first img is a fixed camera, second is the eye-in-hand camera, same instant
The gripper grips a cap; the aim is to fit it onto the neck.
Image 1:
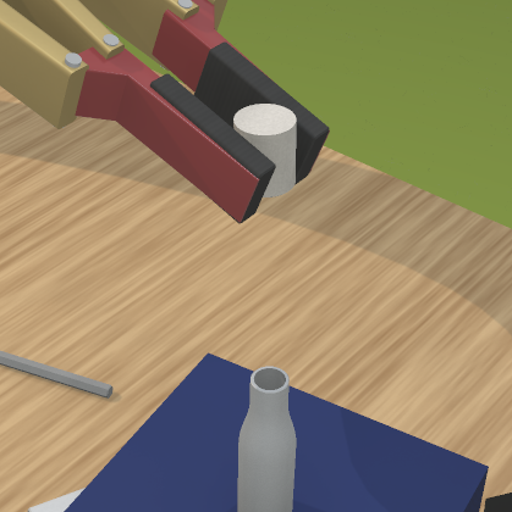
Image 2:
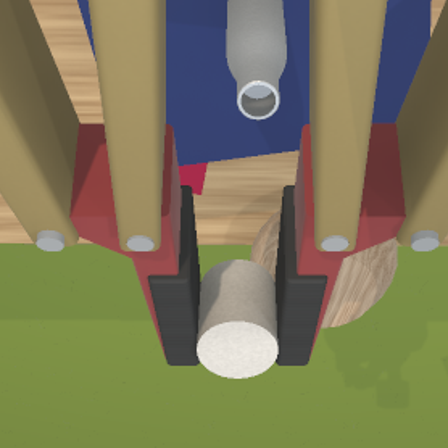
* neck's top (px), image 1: (269, 379)
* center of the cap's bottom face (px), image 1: (265, 181)
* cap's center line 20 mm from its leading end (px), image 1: (264, 123)
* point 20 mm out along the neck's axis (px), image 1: (271, 336)
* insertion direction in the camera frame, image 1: [-0.04, 0.78, 0.63]
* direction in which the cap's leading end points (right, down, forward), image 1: [-0.01, 0.79, 0.61]
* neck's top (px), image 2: (258, 101)
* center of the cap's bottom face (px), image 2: (237, 287)
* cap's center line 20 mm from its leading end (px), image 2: (237, 346)
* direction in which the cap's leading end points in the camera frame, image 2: [0.00, -0.70, 0.71]
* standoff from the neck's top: 87 mm
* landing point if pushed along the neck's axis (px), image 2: (237, 102)
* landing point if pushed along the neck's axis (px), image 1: (259, 389)
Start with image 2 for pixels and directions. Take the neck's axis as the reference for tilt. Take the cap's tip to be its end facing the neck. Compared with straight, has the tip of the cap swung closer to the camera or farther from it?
farther
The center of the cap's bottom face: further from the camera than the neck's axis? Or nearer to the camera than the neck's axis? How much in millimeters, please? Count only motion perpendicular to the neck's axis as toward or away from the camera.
0 mm
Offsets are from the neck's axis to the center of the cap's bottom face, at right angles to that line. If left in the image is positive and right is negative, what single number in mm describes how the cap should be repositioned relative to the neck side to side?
-7 mm
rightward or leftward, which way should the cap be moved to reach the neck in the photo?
rightward
